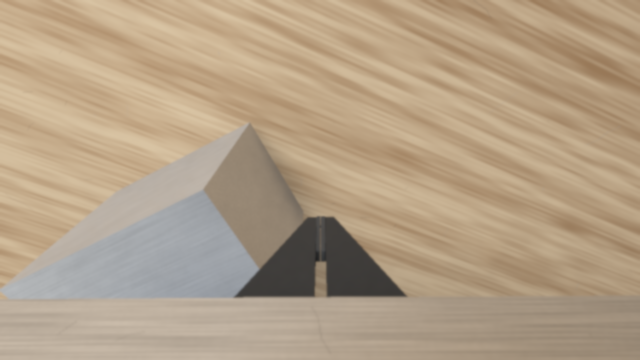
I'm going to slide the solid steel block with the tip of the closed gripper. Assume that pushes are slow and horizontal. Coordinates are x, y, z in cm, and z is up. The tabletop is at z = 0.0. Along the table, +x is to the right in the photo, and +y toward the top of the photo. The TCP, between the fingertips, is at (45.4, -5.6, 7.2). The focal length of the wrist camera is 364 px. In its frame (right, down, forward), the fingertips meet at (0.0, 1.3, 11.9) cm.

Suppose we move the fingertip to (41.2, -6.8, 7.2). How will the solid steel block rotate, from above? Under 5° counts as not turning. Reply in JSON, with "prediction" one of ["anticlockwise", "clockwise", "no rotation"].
{"prediction": "anticlockwise"}

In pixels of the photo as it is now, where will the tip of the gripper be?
(197, 249)
